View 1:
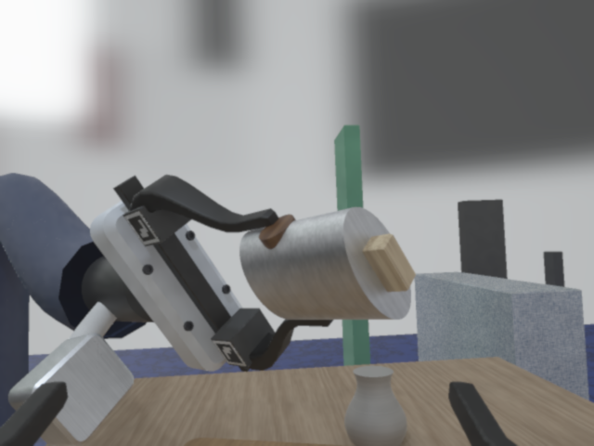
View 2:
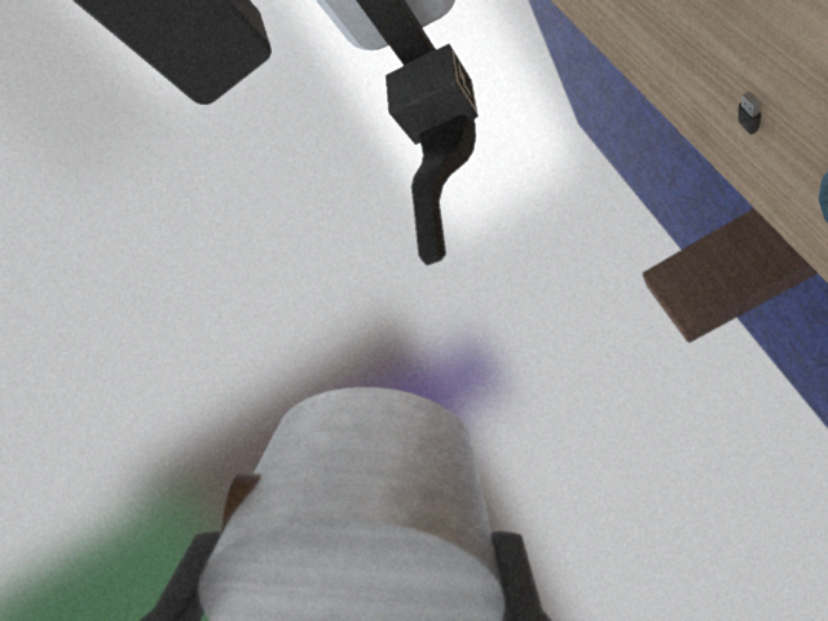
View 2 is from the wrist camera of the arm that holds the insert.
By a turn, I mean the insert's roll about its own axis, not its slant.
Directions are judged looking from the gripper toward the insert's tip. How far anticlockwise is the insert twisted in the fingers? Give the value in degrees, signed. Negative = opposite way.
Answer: -4
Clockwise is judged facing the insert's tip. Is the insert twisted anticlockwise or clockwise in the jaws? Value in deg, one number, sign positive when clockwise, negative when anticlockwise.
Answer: -4
